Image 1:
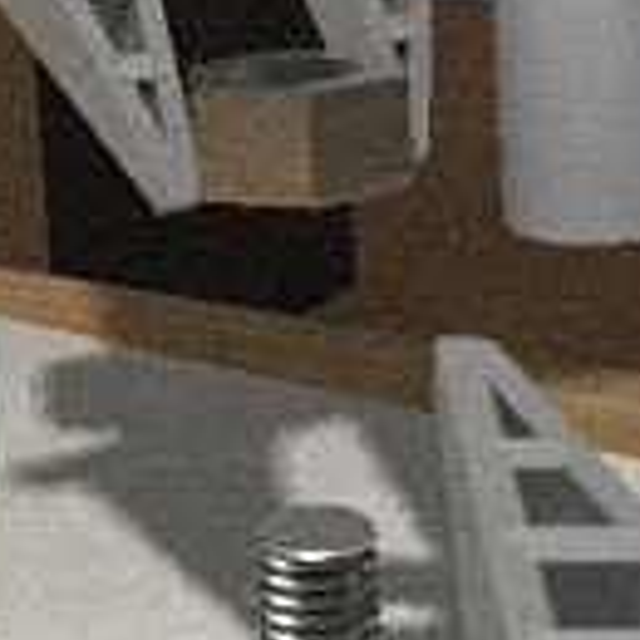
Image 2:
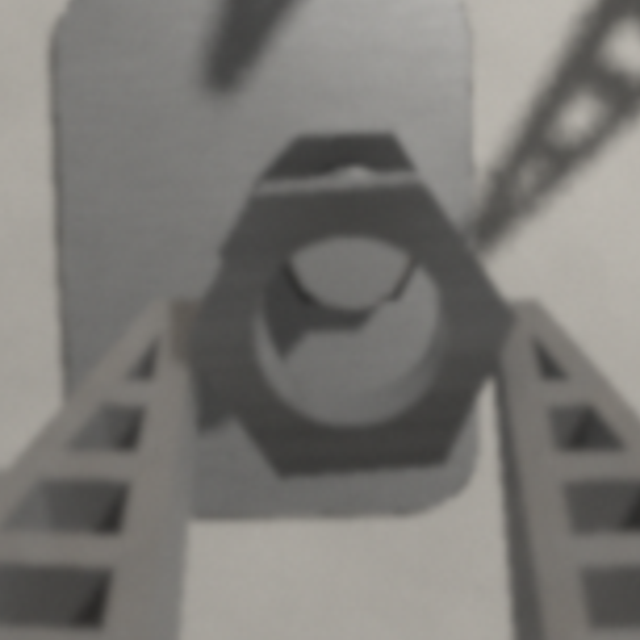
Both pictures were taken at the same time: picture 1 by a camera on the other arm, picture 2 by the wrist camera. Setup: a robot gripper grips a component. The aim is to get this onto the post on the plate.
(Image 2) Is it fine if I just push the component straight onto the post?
Yes. It's lined up and straight, so guide it straight on.
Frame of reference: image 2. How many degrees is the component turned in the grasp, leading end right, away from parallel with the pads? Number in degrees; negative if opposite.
0
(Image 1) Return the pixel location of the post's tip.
(315, 527)
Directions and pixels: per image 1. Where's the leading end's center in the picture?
(299, 178)
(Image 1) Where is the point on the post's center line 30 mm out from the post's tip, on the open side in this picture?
(304, 302)
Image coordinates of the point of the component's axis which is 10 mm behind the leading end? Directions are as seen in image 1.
(295, 98)
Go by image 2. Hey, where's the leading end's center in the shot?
(350, 308)
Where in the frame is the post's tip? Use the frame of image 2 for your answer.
(349, 250)
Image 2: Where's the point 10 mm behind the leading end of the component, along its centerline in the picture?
(350, 325)
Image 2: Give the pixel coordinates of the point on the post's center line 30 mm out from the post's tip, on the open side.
(350, 284)
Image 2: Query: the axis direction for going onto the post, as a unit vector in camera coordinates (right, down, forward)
[0.00, -0.01, 1.00]
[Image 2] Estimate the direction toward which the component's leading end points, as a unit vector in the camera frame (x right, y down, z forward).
[0.00, -0.01, 1.00]
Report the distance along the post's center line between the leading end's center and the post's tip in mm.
46 mm
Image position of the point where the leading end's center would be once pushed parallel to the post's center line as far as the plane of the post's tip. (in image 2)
(348, 250)
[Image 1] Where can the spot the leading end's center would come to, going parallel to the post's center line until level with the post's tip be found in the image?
(316, 527)
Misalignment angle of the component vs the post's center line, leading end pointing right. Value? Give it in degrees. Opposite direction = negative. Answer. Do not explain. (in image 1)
0
